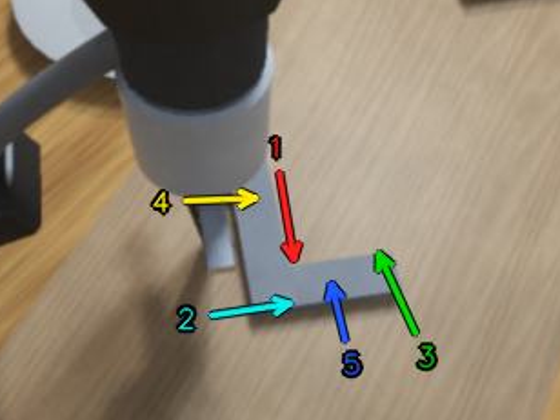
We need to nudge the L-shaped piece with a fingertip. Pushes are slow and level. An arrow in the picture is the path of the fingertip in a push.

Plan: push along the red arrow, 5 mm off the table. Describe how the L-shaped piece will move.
It slides along with almost no turn.
